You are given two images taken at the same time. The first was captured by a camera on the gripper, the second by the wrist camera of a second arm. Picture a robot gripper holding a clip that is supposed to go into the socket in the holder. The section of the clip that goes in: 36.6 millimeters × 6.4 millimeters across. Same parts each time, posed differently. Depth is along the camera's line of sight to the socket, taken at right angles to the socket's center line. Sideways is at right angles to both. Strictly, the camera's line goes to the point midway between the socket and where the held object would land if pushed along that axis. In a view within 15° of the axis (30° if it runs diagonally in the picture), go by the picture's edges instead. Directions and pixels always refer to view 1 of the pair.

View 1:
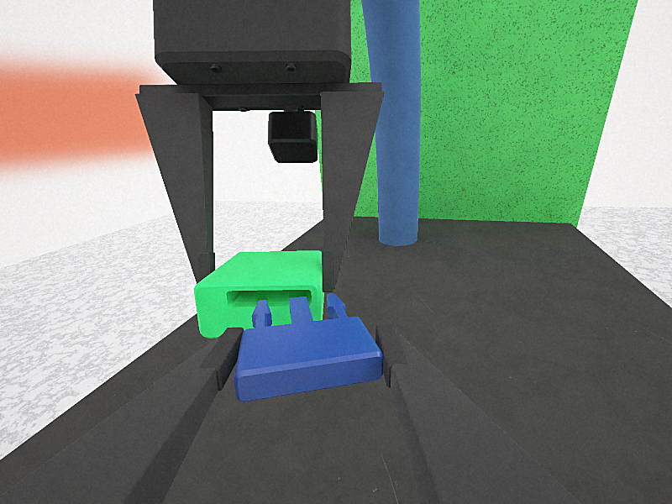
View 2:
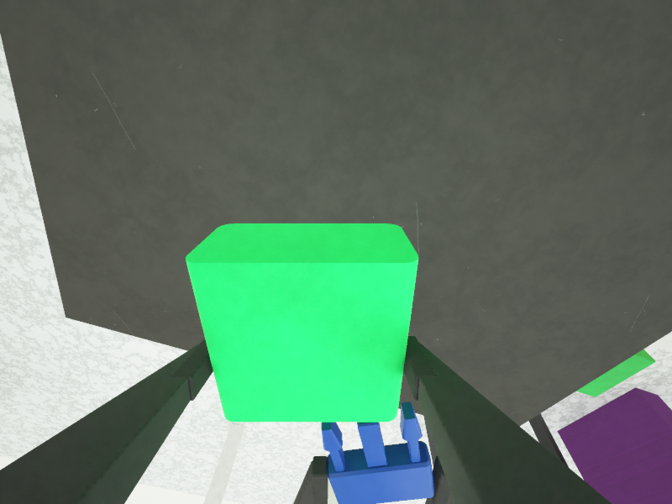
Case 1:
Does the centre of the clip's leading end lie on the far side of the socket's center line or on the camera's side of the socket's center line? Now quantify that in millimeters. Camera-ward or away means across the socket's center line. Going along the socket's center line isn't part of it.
6 mm to the camera's side
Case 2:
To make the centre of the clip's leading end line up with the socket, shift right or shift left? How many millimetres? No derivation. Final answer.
12 mm left
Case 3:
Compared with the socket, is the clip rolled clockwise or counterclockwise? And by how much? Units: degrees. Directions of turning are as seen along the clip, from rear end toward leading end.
0.0 deg
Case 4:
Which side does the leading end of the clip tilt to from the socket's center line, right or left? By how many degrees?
10.7 deg left
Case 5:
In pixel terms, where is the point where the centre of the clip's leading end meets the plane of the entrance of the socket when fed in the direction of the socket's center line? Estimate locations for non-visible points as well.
[299, 297]

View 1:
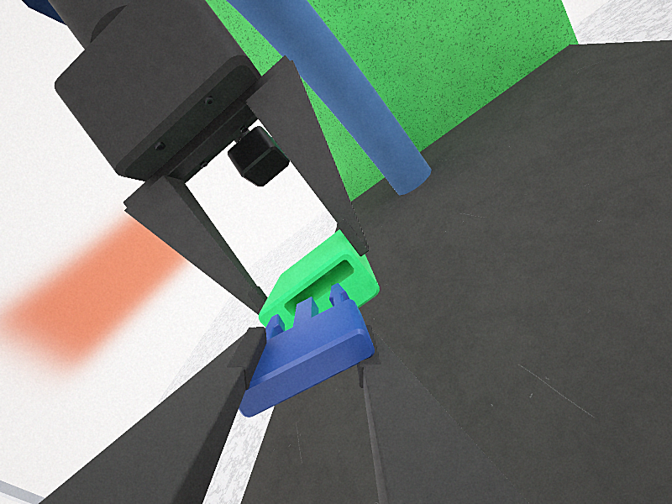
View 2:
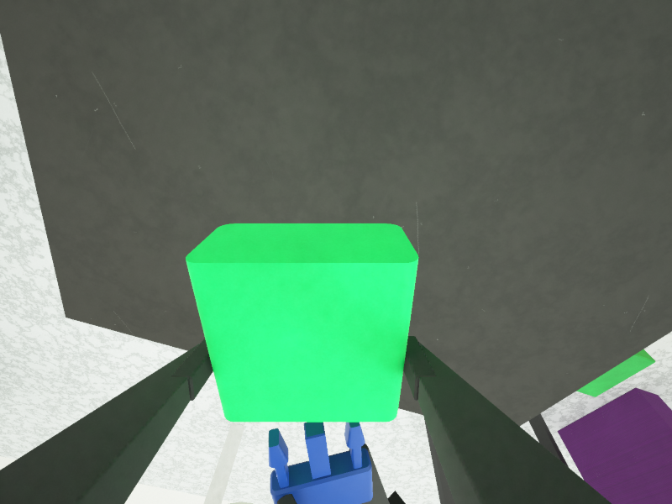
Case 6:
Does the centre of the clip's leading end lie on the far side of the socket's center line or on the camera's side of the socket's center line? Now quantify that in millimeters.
4 mm to the far side
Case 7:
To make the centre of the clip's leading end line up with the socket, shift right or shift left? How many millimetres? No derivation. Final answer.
4 mm right
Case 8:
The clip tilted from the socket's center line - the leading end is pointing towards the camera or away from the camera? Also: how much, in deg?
3.4 deg away
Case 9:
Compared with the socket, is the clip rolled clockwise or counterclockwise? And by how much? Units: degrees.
10.8 deg clockwise
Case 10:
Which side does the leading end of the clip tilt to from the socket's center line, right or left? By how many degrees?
2.8 deg left
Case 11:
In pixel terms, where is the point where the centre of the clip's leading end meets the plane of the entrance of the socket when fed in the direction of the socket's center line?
[310, 294]
